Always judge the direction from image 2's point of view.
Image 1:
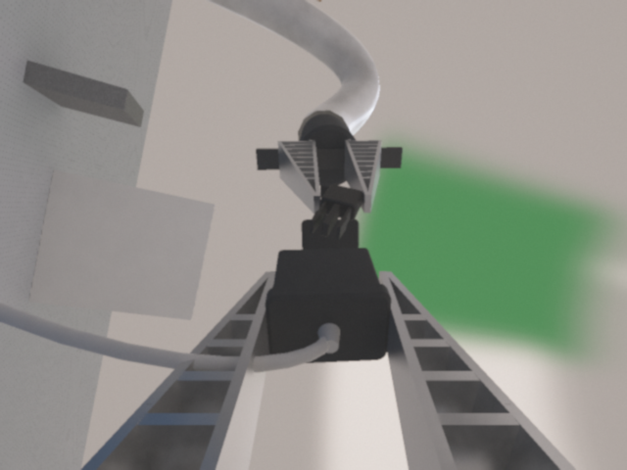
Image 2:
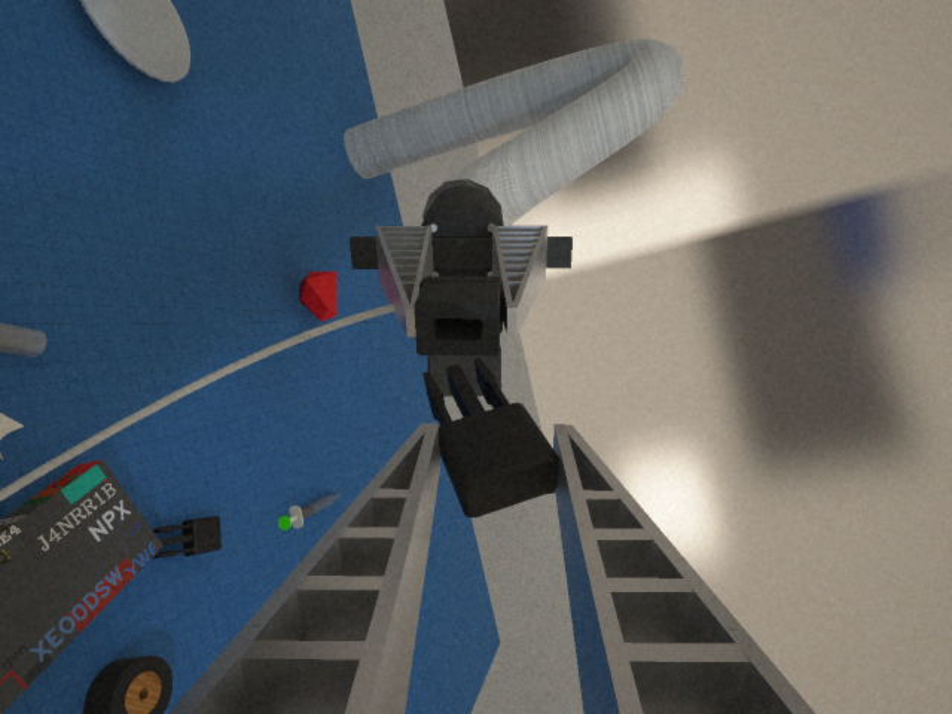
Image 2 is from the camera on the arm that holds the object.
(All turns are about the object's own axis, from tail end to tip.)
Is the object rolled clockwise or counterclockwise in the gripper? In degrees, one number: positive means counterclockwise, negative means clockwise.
6.1
